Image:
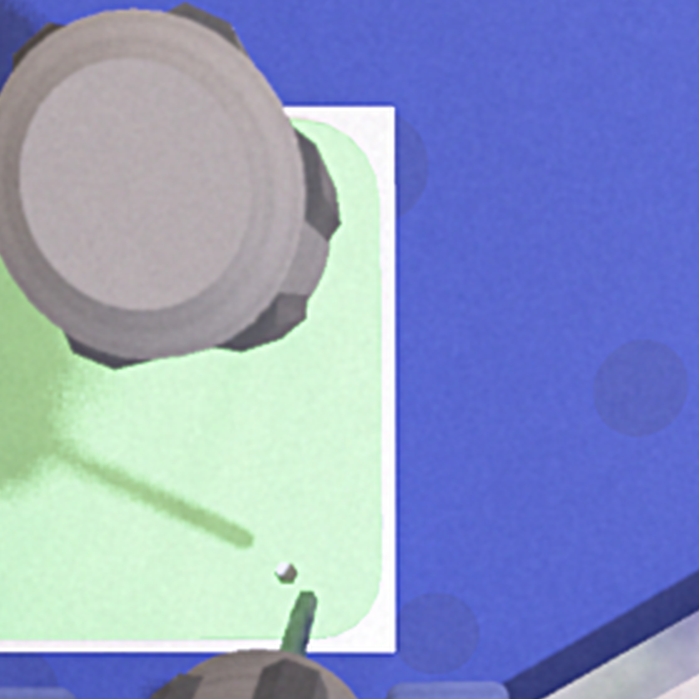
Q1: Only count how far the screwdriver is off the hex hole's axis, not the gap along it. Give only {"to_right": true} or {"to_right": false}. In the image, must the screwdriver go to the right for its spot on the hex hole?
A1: {"to_right": false}
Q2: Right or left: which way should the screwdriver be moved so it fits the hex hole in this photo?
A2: left
